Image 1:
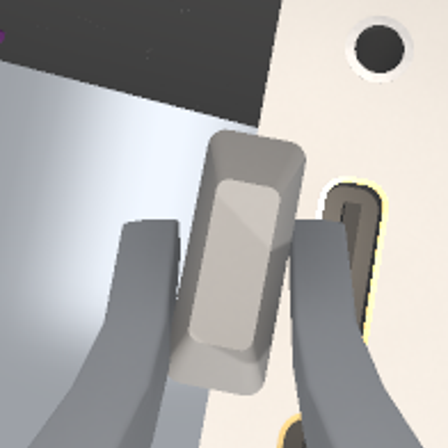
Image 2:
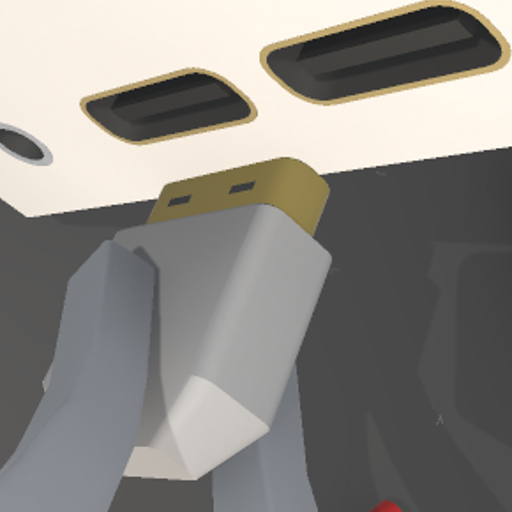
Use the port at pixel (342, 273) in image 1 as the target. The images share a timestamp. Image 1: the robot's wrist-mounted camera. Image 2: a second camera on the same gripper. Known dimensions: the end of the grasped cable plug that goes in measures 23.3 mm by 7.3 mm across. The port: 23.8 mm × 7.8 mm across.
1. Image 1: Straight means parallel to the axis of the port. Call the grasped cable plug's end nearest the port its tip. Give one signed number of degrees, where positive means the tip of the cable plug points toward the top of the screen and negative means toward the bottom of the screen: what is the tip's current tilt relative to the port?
4
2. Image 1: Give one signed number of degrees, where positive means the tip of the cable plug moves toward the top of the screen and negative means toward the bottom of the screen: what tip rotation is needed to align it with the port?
-4
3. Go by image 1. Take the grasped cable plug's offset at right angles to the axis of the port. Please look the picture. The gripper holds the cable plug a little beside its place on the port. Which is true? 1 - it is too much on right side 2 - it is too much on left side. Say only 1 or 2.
2
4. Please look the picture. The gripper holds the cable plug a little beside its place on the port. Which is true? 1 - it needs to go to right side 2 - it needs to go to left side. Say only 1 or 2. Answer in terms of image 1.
1
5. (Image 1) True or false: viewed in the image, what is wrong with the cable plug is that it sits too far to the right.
False
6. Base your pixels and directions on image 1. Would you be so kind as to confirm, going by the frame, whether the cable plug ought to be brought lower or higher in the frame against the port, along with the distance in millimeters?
Lower, 3.1 mm
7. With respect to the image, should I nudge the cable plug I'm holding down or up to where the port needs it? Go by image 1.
down
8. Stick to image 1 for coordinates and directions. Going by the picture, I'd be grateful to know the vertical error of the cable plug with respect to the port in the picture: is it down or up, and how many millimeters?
Up, 3.1 mm
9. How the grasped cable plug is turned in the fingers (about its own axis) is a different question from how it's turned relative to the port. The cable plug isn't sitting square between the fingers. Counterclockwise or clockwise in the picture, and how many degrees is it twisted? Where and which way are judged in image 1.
Clockwise, 11°
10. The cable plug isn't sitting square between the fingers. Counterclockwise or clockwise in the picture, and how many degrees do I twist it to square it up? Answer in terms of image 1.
Counterclockwise, 11°
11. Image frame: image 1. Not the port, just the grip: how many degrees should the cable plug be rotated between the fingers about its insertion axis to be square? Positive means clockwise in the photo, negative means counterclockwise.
-11°
